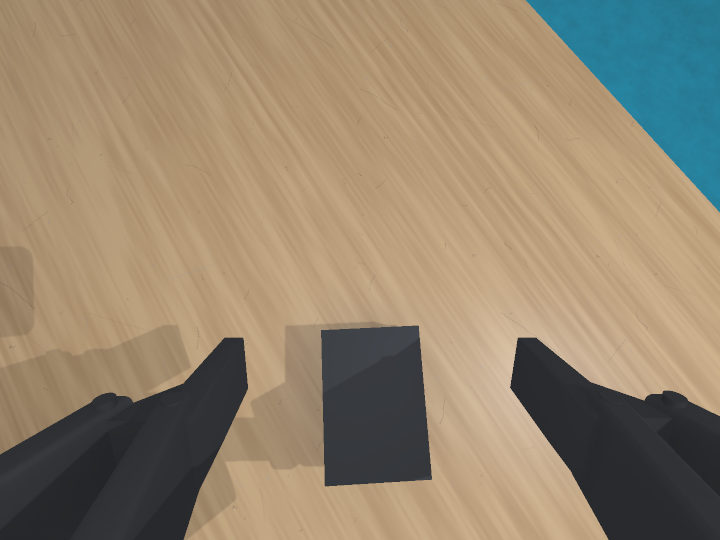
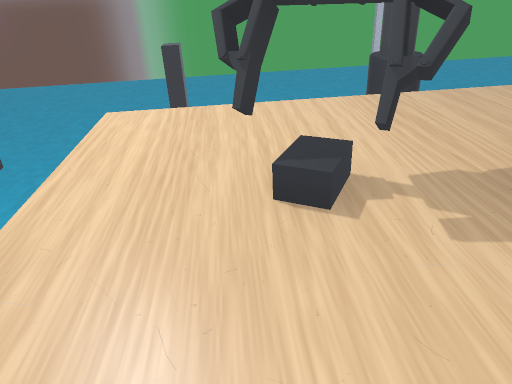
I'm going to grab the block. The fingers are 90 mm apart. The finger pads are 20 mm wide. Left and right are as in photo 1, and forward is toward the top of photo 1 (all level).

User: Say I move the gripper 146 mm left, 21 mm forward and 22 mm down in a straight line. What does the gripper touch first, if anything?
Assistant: Nothing
